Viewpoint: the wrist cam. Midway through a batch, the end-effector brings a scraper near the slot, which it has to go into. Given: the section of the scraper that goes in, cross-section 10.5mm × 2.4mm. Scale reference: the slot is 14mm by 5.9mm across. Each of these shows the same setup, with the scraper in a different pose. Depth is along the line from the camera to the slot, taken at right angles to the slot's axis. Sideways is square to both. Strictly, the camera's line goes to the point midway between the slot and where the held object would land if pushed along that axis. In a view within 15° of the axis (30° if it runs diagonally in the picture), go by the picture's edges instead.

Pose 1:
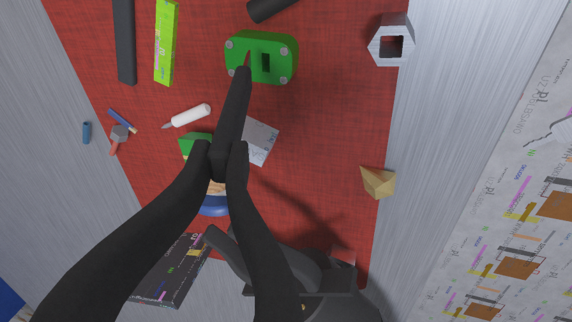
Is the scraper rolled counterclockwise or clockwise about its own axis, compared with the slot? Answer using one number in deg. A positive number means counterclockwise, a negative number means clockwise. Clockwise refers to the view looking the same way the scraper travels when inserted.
0
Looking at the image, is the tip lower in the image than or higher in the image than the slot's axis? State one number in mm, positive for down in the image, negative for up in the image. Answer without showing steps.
-10.9
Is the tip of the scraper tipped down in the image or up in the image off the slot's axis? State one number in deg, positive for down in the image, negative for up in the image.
-1
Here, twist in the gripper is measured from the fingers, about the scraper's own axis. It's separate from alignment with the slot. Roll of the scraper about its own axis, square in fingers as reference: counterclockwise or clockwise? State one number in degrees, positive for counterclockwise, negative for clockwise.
0

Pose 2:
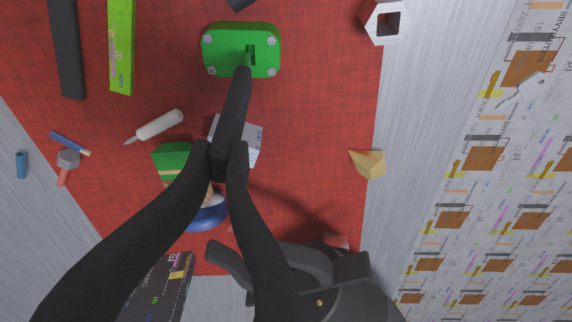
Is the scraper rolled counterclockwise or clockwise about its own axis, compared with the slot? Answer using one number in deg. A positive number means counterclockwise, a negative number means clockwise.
0
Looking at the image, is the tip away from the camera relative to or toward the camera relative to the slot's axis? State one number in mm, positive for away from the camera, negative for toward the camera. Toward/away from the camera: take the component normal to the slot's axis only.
0.0
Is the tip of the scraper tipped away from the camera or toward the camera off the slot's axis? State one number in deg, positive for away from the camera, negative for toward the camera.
0
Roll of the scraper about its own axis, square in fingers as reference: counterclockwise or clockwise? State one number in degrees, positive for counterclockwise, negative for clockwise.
0

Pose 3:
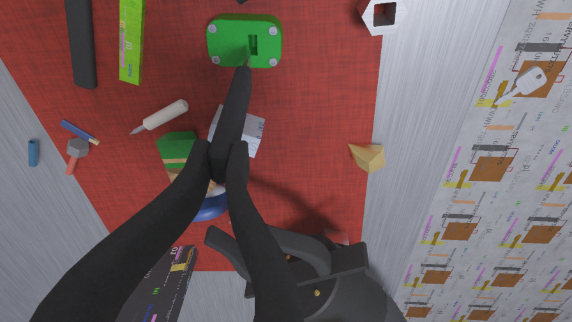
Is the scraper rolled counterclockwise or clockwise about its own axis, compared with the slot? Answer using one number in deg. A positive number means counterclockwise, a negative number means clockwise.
0
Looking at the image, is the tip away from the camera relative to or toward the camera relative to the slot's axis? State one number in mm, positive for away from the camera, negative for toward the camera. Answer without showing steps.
+2.2
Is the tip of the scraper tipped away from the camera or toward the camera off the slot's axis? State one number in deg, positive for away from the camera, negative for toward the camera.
-1
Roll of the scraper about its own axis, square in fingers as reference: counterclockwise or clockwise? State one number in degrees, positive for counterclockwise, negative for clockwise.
0

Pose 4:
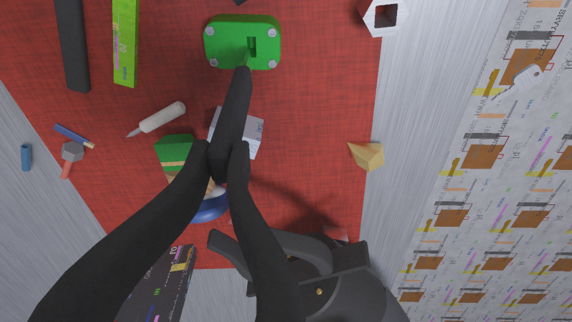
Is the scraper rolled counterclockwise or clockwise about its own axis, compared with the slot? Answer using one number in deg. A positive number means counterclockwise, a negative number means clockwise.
+5
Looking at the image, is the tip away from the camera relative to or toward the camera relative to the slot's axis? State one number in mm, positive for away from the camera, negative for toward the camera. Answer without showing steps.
+2.2
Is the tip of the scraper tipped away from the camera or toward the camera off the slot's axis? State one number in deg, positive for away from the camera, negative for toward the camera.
0
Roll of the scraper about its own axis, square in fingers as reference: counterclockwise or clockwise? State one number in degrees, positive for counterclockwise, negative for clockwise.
+5
